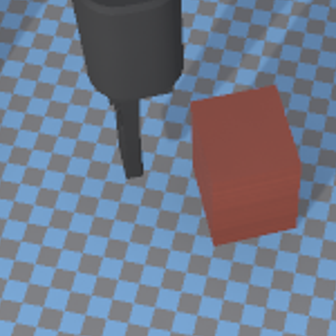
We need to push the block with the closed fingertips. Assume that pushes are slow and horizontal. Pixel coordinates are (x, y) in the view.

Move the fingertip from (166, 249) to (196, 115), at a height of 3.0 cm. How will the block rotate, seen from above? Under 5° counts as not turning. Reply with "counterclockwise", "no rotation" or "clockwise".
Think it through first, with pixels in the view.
In the view, it goes mostly up.
The center of mass is at (244, 166). Projected to the push's height, it's at (244, 156).
The push's line passes left of the center of mass.
Pushing up, left of the center of mass, turns it clockwise.
Answer: clockwise
